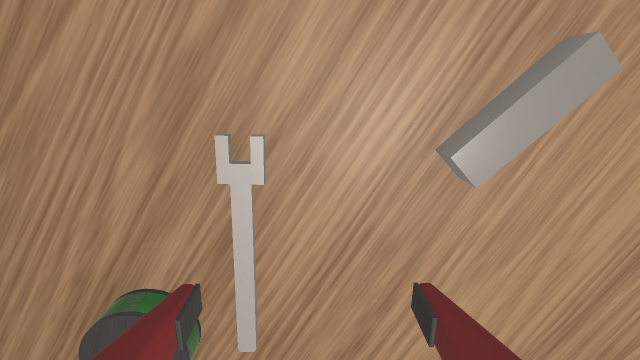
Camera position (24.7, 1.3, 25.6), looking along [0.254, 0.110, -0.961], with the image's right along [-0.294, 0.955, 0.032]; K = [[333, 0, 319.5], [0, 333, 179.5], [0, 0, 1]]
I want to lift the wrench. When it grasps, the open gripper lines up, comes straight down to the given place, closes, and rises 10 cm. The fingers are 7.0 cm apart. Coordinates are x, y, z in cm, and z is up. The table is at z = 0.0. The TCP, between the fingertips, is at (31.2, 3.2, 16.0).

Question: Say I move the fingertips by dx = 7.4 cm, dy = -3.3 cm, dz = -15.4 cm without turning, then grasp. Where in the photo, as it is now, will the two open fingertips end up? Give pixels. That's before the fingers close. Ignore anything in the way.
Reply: (200, 247) and (286, 247)

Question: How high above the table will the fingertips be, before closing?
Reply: 0.6 cm

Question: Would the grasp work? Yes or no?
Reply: Yes

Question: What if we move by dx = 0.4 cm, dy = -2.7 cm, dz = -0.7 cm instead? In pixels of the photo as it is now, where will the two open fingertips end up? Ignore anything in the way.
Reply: (129, 273) and (332, 272)

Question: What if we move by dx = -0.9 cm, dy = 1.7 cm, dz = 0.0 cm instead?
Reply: (257, 285) and (466, 284)

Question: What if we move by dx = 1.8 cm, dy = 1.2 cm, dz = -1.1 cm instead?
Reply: (232, 325) and (414, 323)
